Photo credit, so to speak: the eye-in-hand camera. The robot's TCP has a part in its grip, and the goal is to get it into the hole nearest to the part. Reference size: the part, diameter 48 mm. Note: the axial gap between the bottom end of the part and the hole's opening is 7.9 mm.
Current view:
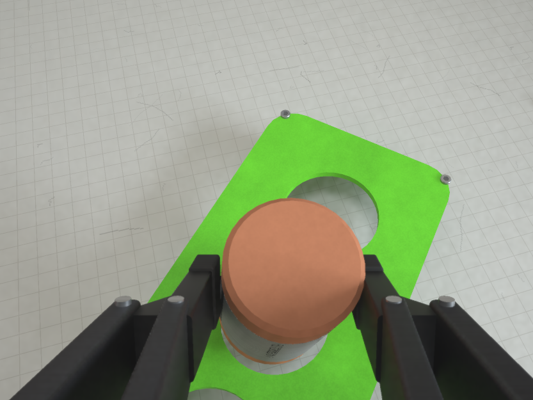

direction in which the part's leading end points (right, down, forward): [-0.15, 0.43, 0.89]
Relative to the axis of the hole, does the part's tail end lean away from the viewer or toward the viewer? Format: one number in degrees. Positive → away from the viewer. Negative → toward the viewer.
-6
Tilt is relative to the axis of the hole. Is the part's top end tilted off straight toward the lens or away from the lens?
Toward the lens, 6 degrees.
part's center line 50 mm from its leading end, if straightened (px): [270, 266]
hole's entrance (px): [275, 317]
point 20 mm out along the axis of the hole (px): [274, 303]
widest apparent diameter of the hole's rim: 110 px
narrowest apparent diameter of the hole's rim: 107 px
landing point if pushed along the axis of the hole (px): [271, 315]
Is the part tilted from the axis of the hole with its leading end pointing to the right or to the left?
left
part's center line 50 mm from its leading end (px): [286, 279]
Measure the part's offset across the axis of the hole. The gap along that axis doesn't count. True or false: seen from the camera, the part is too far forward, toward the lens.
False
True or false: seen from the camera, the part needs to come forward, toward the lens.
True
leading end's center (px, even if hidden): [271, 309]
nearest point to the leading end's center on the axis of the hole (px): [274, 312]
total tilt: 9°
